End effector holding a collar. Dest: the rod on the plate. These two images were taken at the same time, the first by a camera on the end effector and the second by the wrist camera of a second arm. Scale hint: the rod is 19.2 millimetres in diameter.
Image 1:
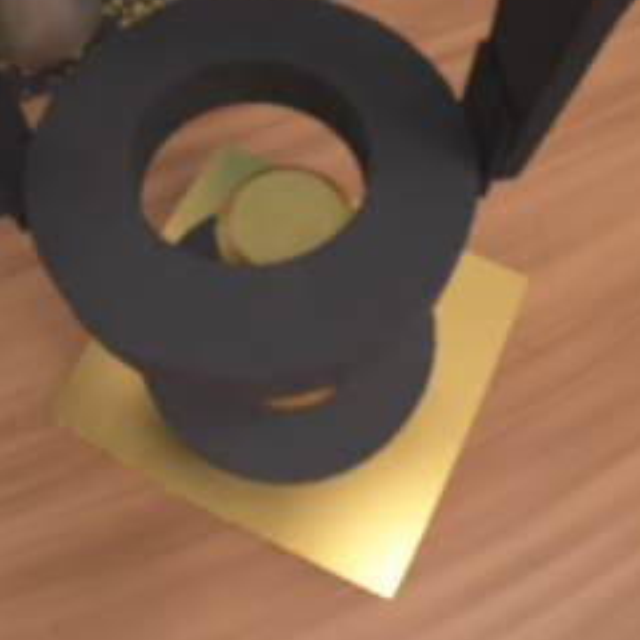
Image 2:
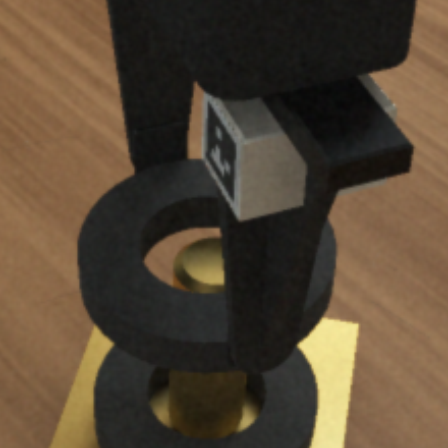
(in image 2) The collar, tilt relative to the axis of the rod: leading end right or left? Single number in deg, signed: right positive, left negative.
1
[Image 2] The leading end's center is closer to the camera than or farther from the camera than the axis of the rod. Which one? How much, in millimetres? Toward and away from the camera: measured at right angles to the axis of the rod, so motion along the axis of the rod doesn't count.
closer, 6 mm
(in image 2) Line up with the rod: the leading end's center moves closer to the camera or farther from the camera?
farther
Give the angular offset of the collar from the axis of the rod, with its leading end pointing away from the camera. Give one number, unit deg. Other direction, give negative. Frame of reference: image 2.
1
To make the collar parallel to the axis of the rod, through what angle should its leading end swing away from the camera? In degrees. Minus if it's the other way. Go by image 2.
-1
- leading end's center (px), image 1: [252, 193]
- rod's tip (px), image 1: [287, 219]
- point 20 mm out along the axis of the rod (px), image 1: [288, 137]
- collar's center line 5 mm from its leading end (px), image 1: [250, 174]
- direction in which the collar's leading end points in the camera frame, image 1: [-0.01, 0.54, 0.84]
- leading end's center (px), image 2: [207, 274]
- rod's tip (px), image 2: [215, 260]
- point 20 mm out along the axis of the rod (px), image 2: [219, 194]
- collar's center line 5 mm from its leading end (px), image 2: [207, 258]
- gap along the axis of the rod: 1 mm
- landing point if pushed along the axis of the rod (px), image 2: [207, 277]
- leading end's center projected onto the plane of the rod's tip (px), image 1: [252, 197]
